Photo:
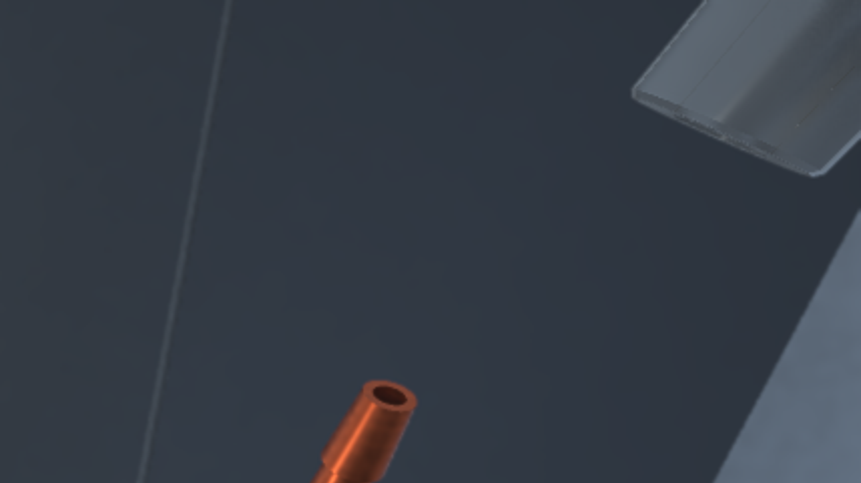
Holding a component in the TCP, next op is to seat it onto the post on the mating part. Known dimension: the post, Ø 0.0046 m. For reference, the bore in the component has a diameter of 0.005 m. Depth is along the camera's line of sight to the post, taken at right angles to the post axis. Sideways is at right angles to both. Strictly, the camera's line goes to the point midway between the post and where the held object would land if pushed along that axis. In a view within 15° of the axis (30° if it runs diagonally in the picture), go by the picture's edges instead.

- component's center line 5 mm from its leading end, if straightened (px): (792, 30)
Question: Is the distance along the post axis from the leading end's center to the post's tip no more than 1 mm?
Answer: no
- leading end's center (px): (718, 135)
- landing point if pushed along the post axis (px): (522, 416)
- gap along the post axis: 18.7 mm
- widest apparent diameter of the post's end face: 56 px
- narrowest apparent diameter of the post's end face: 27 px
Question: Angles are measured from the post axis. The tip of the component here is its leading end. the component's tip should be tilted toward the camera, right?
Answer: no
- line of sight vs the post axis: 59.8°
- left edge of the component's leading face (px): (627, 94)
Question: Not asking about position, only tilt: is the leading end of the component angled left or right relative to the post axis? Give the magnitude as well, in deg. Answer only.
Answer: left, 9.5°
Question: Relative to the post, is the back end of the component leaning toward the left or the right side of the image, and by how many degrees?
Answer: Toward the right side, 9.5 degrees
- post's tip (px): (389, 395)
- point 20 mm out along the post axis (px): (557, 89)
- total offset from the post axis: 8.7 mm
